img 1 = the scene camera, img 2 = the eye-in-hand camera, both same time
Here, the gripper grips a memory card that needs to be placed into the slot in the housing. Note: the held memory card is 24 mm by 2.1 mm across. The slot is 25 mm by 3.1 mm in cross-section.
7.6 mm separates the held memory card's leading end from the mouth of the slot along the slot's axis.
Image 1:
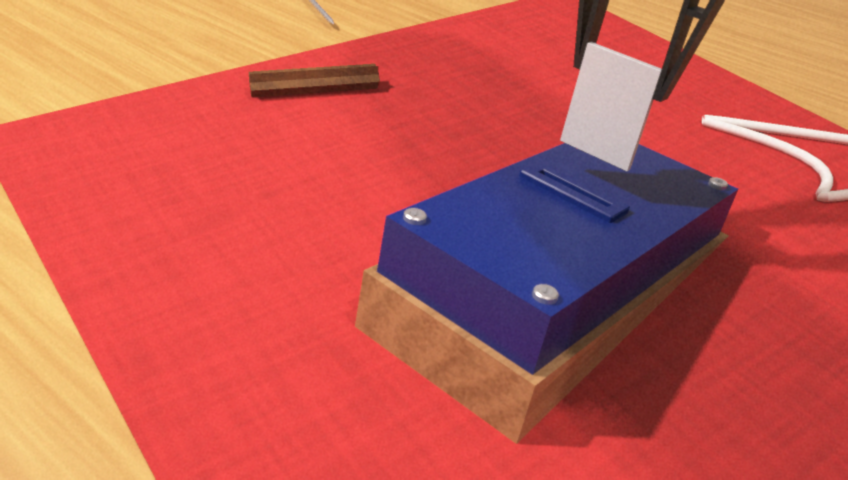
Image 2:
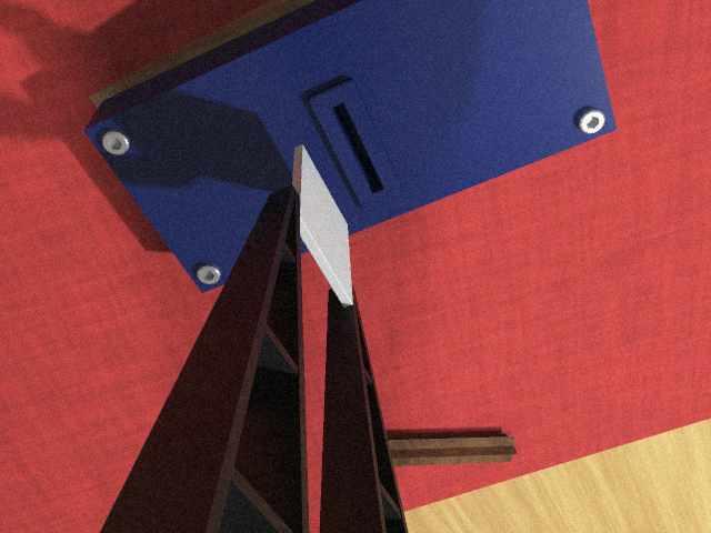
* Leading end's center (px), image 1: (594, 155)
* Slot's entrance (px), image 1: (574, 187)
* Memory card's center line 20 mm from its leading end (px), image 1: (613, 94)
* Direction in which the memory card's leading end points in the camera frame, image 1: [-0.17, 0.84, 0.52]
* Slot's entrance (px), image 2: (358, 150)
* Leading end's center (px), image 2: (322, 187)
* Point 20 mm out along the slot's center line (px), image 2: (362, 190)
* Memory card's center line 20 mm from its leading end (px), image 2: (322, 232)
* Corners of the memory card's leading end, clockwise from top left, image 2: (294, 147), (302, 143), (347, 224), (339, 227)
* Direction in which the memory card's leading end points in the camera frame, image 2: [-0.05, -0.58, 0.82]
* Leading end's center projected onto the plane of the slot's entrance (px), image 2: (321, 172)
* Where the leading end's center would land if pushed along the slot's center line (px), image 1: (587, 176)

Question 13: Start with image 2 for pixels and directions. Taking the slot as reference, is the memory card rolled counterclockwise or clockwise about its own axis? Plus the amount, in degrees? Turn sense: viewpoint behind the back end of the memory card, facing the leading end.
Counterclockwise, 1 degree

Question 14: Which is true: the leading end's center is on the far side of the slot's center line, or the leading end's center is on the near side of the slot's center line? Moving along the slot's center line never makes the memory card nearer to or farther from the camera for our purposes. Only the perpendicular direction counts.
Far side

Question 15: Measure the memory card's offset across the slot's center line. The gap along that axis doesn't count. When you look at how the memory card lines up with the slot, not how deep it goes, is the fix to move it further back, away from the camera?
No

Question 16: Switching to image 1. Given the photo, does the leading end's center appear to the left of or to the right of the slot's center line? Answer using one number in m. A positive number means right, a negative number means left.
0.0028

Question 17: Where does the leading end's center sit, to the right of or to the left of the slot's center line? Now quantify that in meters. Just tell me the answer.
Right, 0.0028 m

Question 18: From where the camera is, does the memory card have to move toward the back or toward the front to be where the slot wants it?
front

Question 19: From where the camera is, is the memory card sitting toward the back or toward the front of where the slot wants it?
back
